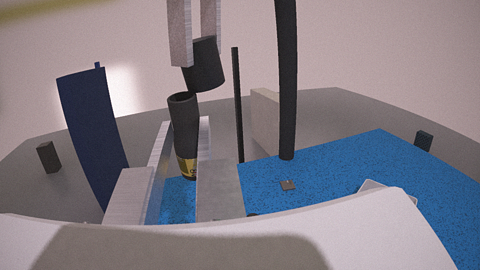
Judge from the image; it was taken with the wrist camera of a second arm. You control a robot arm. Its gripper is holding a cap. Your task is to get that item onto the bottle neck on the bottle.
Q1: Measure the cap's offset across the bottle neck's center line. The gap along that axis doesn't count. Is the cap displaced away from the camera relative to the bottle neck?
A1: Yes
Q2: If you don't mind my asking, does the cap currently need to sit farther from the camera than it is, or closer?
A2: closer
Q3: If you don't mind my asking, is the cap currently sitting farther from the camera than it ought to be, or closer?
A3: farther
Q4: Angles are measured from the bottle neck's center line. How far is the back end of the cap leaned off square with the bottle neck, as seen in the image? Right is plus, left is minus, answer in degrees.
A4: -8°
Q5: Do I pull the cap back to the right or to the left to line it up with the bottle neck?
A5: left
